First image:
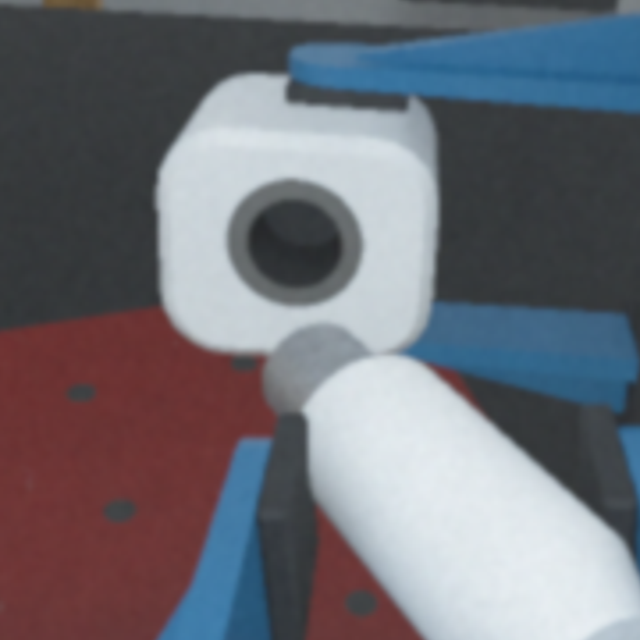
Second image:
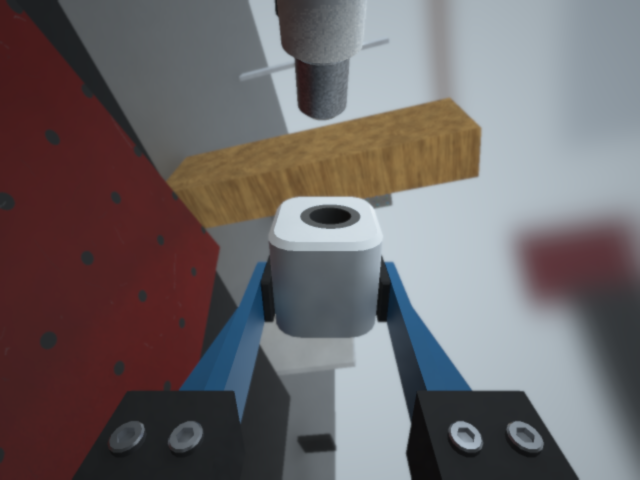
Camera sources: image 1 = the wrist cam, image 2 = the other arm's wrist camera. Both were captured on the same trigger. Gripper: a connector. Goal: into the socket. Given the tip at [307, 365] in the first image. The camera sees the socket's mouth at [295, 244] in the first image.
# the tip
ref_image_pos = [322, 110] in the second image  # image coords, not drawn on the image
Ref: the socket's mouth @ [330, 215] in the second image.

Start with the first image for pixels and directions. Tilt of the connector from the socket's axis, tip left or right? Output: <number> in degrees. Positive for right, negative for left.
-28
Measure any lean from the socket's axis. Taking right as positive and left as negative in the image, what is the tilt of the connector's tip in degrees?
-28°
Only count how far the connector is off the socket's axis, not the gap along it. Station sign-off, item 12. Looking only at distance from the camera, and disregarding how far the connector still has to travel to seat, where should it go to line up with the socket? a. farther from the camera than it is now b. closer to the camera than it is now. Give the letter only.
b
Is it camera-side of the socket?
No.
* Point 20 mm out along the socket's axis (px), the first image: [275, 316]
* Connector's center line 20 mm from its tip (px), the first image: [403, 466]
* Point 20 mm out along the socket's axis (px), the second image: [330, 137]
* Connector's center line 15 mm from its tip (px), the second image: [322, 35]
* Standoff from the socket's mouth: 26.5 mm
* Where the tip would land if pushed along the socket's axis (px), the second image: [322, 221]
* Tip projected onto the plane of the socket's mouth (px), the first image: [327, 262]
